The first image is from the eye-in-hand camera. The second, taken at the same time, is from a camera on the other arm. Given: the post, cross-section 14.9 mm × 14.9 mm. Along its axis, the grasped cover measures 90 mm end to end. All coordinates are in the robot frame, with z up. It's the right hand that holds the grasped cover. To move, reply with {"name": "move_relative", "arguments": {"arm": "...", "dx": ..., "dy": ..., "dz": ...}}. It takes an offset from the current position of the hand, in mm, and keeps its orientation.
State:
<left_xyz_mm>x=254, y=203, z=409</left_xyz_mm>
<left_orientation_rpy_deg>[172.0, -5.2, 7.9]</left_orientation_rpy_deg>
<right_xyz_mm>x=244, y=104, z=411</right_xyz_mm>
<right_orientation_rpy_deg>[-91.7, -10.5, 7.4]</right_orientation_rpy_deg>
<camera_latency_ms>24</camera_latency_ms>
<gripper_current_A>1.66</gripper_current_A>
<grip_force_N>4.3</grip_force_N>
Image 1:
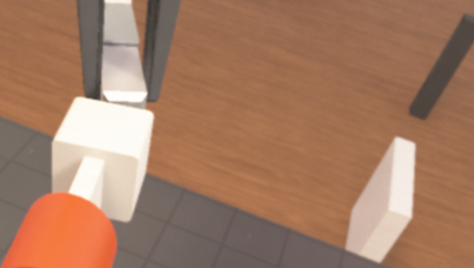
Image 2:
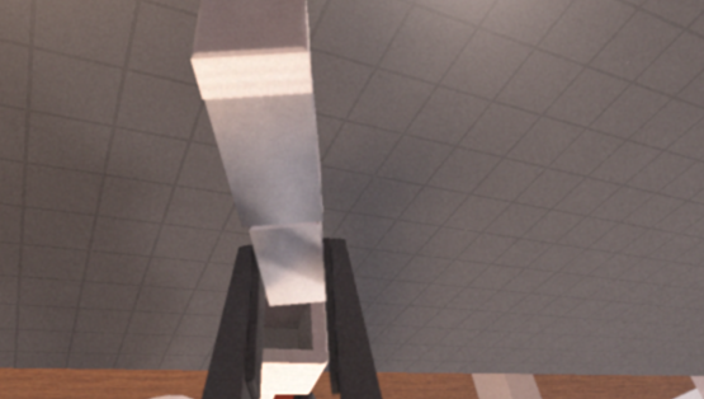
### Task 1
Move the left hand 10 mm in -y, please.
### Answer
{"name": "move_relative", "arguments": {"arm": "left", "dx": 0, "dy": -10, "dz": 0}}
